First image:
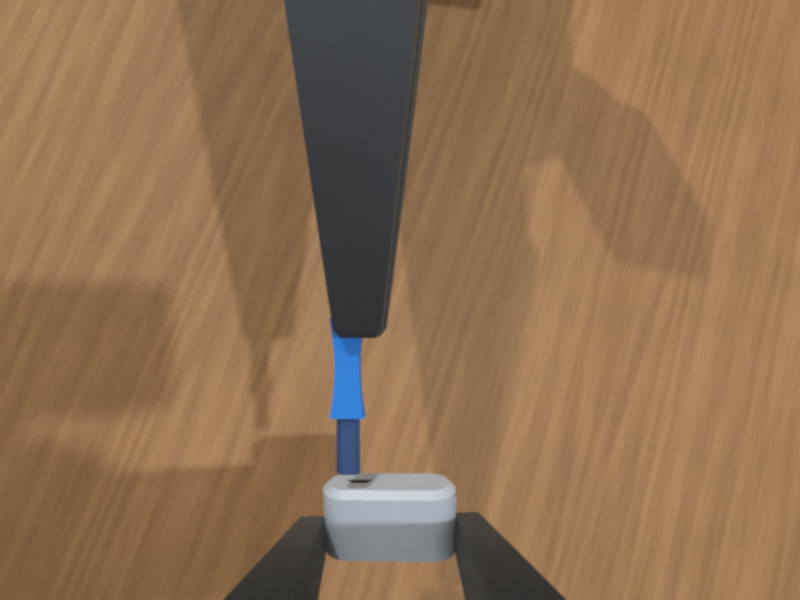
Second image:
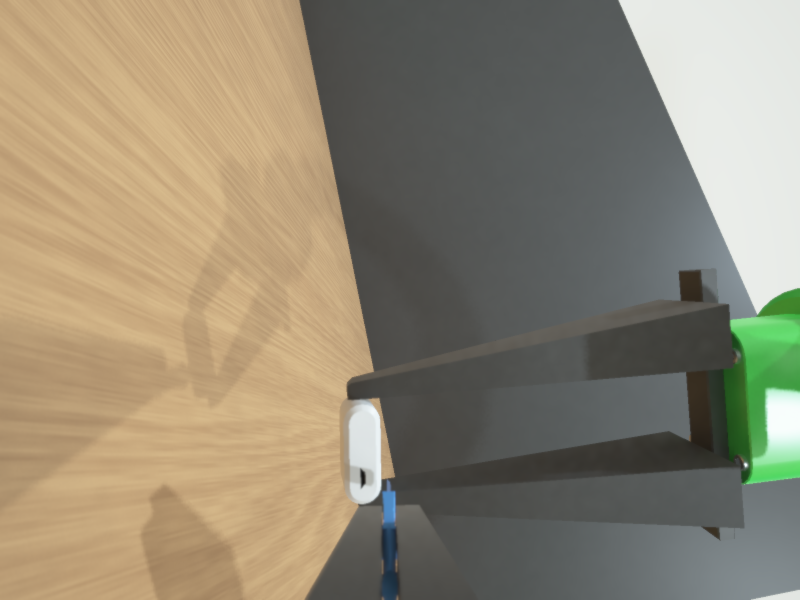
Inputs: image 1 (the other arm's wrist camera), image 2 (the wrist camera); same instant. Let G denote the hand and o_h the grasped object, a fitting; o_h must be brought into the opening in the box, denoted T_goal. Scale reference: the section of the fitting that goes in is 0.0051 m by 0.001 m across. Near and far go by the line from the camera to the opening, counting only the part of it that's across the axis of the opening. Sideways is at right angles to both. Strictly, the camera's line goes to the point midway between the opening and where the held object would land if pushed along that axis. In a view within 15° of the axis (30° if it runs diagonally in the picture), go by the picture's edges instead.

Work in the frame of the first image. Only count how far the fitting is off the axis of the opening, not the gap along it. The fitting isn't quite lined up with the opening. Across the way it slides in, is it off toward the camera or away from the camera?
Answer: toward
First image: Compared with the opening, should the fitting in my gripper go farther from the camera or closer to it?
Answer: It should go farther from the camera.
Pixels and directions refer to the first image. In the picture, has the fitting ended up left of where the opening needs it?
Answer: Yes
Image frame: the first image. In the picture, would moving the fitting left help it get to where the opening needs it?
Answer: No
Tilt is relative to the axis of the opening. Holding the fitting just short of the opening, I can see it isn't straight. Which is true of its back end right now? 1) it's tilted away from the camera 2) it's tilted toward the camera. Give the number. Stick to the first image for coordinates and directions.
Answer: 1
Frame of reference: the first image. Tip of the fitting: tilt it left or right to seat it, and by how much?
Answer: Right by 2°
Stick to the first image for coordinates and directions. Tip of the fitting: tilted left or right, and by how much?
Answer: Left by 2°
